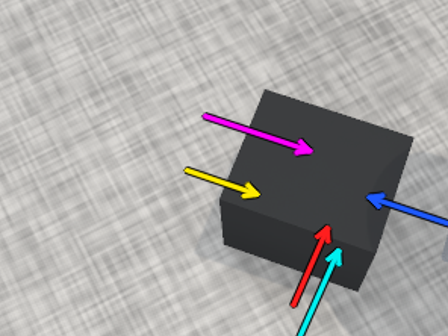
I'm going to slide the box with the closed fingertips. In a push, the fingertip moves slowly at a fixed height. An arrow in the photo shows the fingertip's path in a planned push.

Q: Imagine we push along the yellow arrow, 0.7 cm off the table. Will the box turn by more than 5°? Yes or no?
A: No

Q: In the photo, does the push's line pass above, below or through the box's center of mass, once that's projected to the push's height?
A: Through it

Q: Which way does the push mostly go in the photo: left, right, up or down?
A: right
